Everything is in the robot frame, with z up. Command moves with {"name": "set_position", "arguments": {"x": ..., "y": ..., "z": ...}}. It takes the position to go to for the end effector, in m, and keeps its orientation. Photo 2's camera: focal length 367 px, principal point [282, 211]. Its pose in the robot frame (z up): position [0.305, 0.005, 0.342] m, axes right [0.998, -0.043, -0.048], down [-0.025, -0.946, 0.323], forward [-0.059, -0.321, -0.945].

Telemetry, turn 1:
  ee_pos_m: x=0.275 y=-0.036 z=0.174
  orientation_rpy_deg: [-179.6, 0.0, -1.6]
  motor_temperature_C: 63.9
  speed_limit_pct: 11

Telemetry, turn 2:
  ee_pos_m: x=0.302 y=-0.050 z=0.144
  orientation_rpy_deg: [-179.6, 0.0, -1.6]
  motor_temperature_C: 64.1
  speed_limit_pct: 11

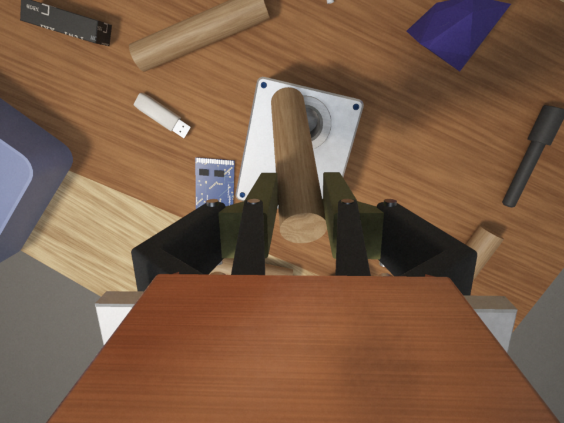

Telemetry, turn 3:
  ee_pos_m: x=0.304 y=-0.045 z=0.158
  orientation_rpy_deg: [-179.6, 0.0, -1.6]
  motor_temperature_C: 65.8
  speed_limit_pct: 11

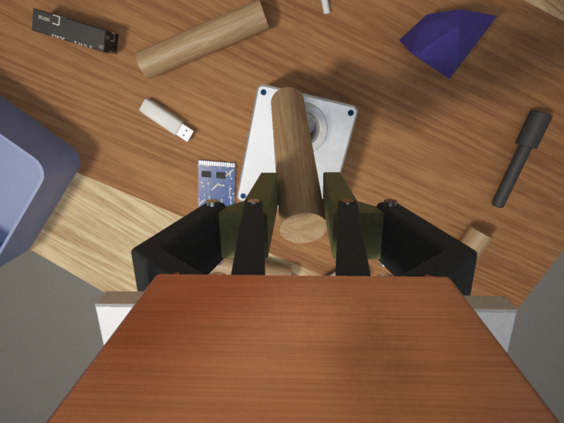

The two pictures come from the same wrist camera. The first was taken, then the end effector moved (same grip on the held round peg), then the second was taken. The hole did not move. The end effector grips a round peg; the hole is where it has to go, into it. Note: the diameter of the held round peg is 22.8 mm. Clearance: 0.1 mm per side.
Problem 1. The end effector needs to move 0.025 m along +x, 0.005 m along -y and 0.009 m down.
{"name": "set_position", "arguments": {"x": 0.329, "y": -0.050, "z": 0.149}}
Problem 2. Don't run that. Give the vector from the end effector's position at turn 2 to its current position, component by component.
x=0.002 y=0.005 z=0.014
